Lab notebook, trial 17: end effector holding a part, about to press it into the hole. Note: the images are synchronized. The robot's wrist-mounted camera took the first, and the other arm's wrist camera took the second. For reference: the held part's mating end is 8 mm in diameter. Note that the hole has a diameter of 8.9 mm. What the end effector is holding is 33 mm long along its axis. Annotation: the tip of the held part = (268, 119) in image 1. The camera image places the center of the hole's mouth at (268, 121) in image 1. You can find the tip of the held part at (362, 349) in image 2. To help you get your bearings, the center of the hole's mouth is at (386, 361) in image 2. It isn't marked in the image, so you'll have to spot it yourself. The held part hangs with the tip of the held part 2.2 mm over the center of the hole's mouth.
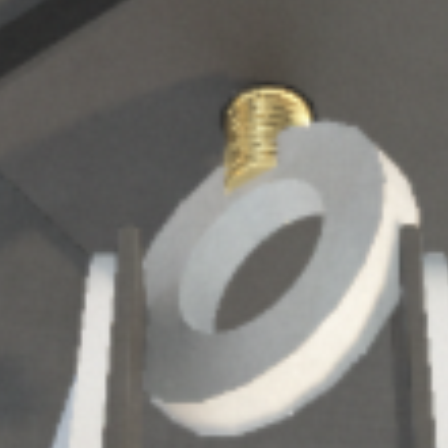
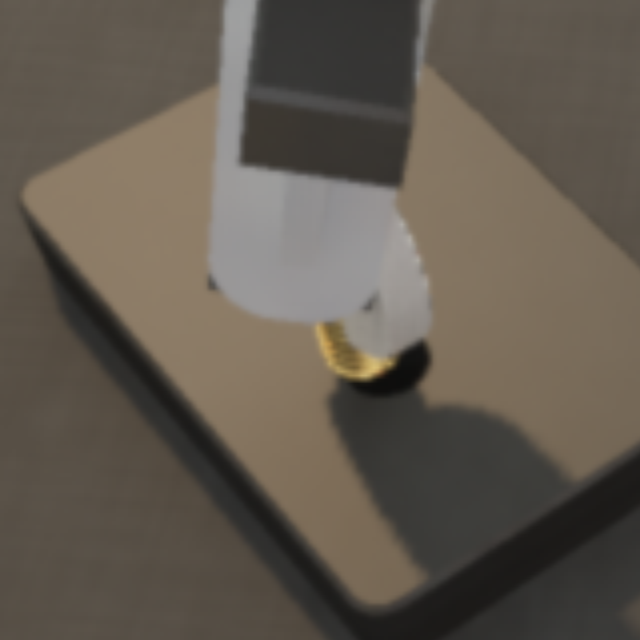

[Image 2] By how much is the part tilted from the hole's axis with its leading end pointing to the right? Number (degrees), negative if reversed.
0

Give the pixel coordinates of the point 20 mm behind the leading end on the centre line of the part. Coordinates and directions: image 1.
(267, 276)

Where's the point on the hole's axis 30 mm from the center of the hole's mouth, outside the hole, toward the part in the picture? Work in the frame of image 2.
(333, 157)

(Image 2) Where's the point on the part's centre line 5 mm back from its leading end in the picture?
(354, 318)

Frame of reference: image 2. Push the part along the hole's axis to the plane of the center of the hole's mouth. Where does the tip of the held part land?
(366, 362)

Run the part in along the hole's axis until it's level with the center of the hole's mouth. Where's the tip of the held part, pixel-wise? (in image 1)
(268, 104)
